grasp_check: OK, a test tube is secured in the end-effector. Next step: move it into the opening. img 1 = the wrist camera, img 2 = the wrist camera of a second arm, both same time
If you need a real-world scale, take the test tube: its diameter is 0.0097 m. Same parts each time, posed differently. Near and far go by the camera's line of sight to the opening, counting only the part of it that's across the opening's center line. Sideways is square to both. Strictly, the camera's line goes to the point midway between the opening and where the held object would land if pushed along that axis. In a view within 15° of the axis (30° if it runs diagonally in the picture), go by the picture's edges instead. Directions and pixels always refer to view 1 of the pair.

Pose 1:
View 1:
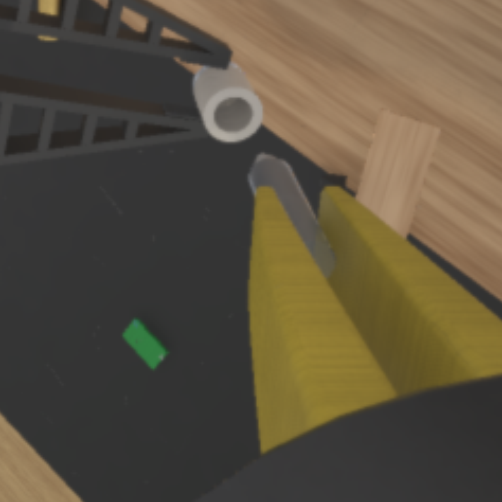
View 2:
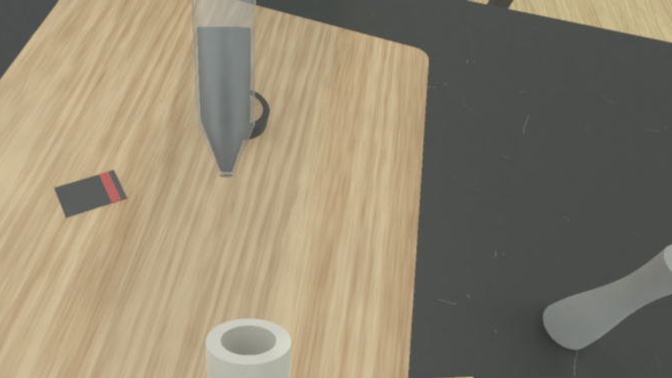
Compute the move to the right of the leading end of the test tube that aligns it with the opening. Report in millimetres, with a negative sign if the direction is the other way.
-1.9
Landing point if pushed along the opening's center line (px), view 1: [234, 102]

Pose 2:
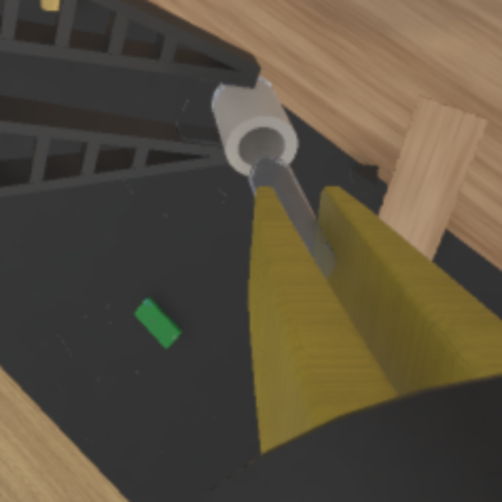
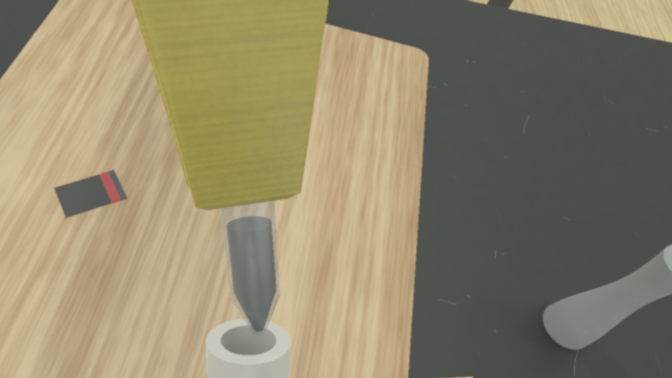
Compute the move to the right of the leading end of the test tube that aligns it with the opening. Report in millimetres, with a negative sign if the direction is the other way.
0.8
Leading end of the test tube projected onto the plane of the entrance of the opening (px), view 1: [260, 155]

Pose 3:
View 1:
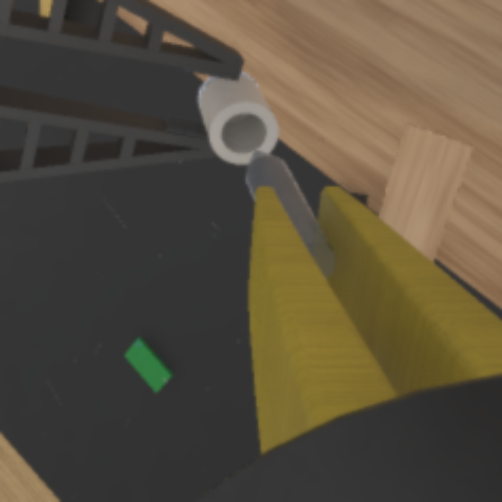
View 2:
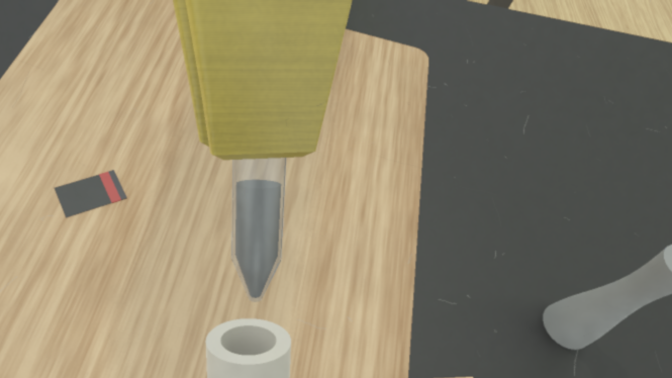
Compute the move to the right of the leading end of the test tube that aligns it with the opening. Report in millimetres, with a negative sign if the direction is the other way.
-0.9
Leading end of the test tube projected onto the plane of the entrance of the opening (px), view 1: [250, 140]

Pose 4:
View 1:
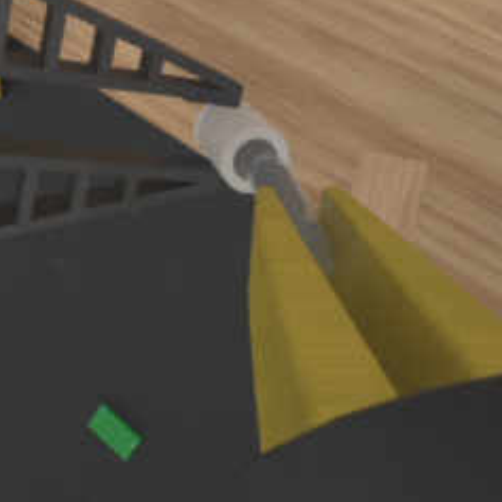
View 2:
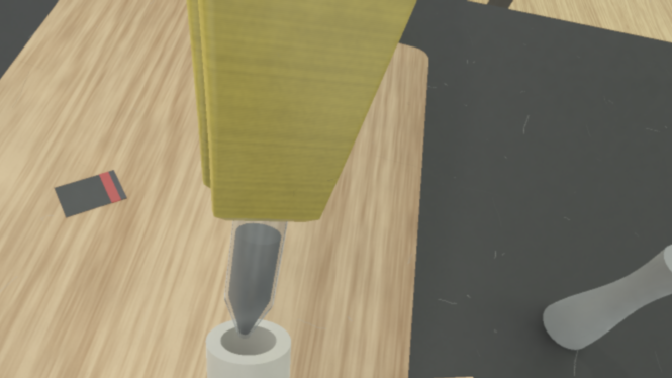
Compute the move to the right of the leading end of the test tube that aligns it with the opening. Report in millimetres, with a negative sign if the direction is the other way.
-1.5
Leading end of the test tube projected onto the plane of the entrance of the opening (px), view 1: [261, 157]
